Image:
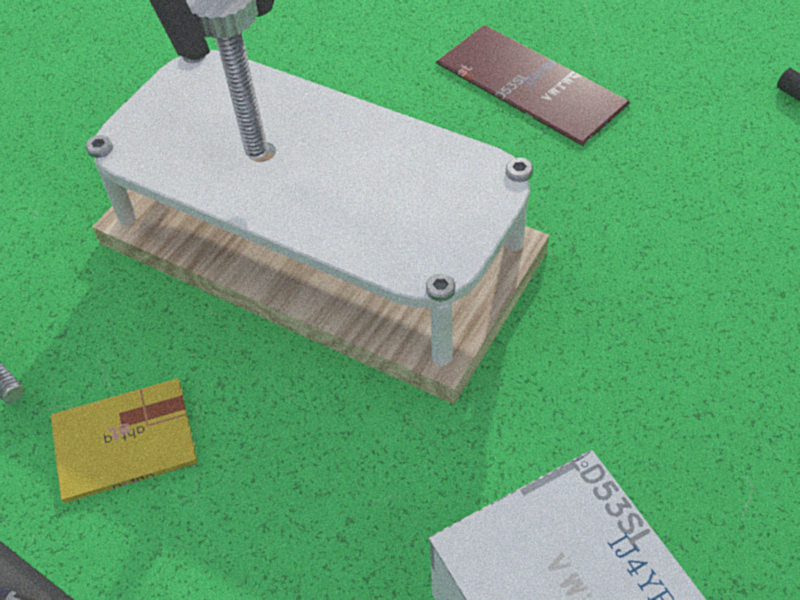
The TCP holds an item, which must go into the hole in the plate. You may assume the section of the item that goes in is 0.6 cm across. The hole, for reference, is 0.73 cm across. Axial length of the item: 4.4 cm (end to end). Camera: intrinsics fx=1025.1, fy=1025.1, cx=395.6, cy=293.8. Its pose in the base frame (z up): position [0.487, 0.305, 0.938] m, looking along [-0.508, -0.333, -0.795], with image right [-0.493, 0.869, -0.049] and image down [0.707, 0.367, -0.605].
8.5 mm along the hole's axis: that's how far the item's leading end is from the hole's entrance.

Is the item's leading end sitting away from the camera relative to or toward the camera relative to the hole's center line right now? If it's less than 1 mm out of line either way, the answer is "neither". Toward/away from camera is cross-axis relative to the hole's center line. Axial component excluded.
toward

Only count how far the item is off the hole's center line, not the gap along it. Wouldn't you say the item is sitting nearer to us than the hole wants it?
Yes

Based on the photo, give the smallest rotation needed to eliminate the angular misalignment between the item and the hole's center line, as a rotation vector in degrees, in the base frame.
[-2, 1, 0]

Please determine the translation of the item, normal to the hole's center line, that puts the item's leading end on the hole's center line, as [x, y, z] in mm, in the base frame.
[-6.8, -4.6, 0.0]

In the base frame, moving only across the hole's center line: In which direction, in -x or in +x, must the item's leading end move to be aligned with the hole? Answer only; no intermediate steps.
-x

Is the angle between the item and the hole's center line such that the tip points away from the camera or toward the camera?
toward

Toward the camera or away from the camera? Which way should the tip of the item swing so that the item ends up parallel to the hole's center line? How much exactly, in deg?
away, 2°

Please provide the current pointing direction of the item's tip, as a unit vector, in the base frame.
[0.01, 0.03, -1.00]

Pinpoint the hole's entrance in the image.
(261, 151)

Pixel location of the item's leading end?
(256, 150)

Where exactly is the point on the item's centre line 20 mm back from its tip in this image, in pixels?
(240, 85)

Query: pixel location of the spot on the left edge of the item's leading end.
(244, 153)

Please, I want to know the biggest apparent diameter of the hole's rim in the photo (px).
29 px

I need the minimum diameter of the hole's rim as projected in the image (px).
20 px

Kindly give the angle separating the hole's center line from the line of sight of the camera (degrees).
46°

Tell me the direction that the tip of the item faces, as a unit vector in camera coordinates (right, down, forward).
[0.07, 0.62, 0.78]

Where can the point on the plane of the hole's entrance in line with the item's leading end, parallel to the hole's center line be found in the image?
(262, 175)
